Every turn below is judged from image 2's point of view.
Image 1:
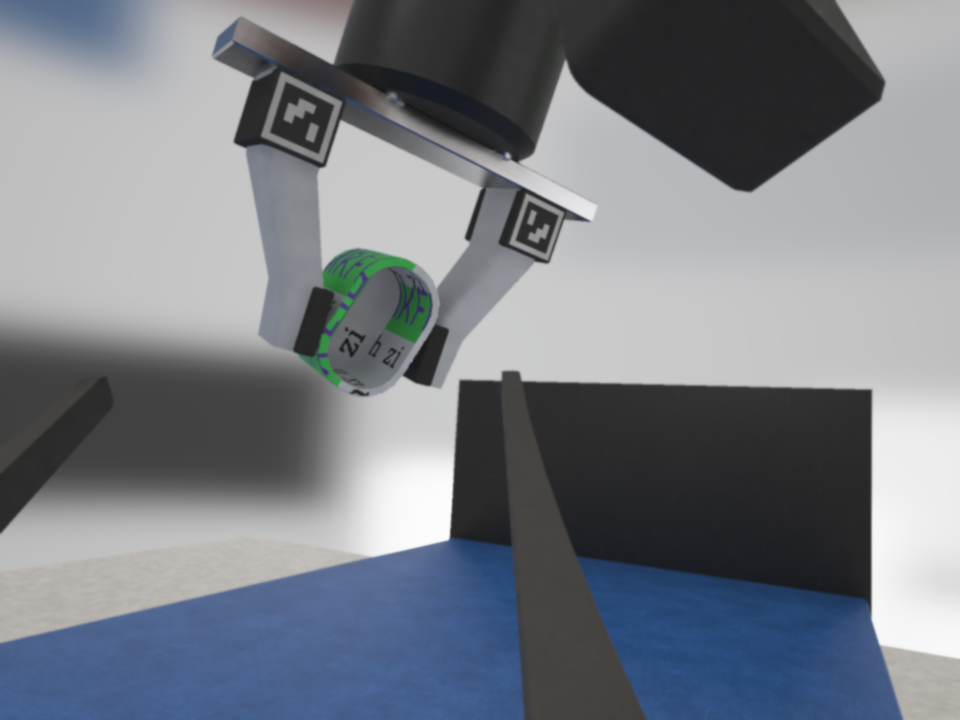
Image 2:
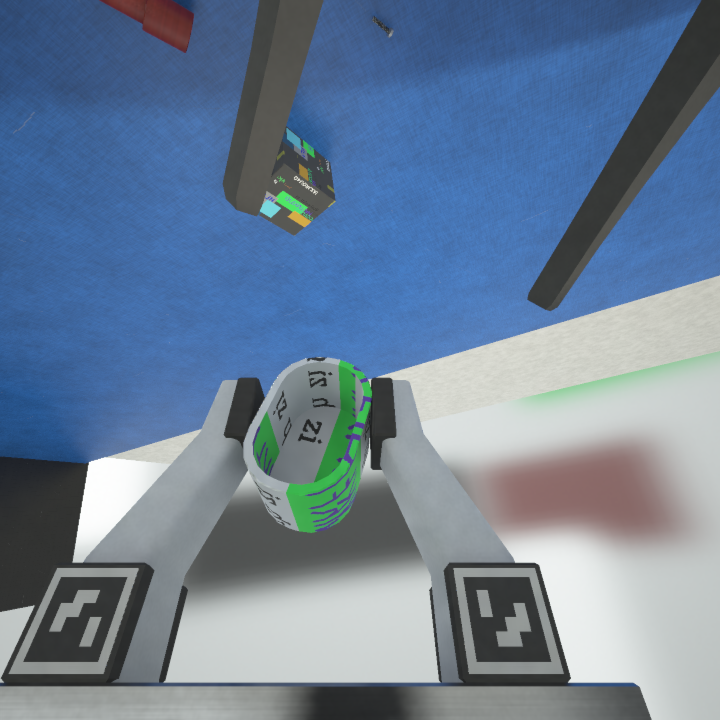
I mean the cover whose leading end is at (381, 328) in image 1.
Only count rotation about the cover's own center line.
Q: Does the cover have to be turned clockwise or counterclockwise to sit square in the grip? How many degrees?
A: Counterclockwise, 16°

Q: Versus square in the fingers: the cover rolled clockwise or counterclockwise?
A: Clockwise
